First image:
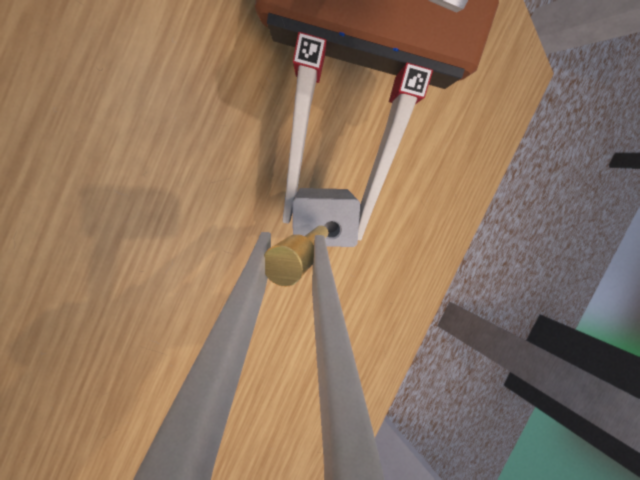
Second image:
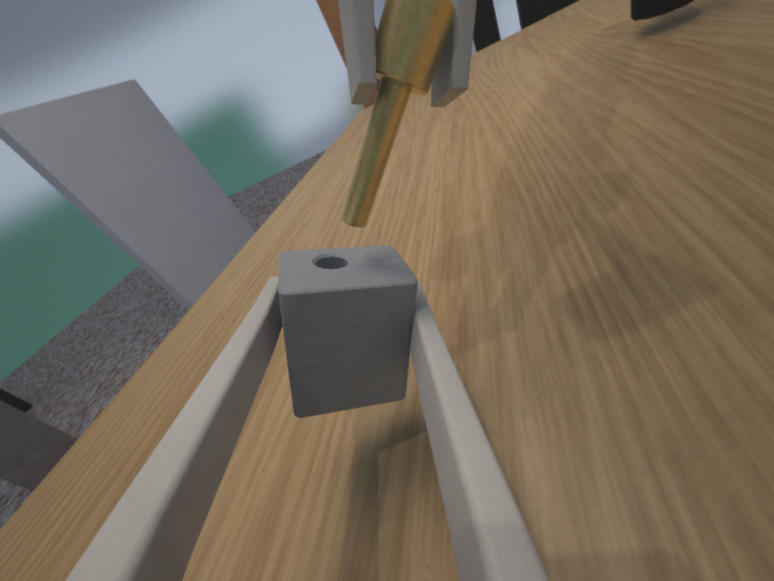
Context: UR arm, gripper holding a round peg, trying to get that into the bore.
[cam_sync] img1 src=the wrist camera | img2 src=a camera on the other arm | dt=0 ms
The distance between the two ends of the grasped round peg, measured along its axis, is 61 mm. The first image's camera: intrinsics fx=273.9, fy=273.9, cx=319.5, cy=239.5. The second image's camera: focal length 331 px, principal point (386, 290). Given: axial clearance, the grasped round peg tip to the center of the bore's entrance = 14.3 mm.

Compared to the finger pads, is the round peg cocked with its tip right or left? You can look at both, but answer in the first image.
right

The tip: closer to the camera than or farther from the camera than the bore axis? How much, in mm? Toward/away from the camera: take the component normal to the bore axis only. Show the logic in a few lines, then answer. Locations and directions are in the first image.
The first image: tip at (321, 232), bore at (331, 229)
The second image: tip at (353, 222), bore at (331, 260)
Let g be the gap along the axis, d the offset away from the first image's camera, and s the offset to the right in the first image
s ≈ -6.7 mm
In the first image it looks 0.0 mm out along the axis: 0.28 g + 0.96 d + 0.06 s = 0.0
In the second image it looks 12.3 mm out along the axis: 0.91 g + 0.39 d - 0.12 s = 12.3
Solving: g = 14.2 mm, d = -3.7 mm
=> 3.7 mm closer

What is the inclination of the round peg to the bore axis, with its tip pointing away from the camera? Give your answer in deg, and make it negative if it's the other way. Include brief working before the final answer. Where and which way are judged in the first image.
Tip at (321, 232)
50 mm back along its center line: (291, 257)
If it were straight, that would be at (324, 263)
The difference has a component of 9.0 px closer to the camera
At about 2.11 px/mm, that's 9.0 / 2.11 = 4.3 mm
Its tail end leans asin(4.3 / 50) = 5° that way, so its tip points farther from the camera
=> +5

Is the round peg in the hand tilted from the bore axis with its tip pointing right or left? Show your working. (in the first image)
Tip at (321, 232)
50 mm back along its center line: (291, 257)
If it were straight, that would be at (324, 263)
The difference has a component of 31.3 px left
At about 2.26 px/mm, that's 31.3 / 2.26 = 13.8 mm
Its tail end leans asin(13.8 / 50) = 16° that way, so its tip points right
=> right
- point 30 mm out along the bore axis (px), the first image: (334, 244)
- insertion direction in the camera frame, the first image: [-0.02, -0.30, 0.95]
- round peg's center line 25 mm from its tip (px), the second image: (377, 145)
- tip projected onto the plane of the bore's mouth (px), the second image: (353, 262)
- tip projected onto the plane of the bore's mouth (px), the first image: (320, 226)
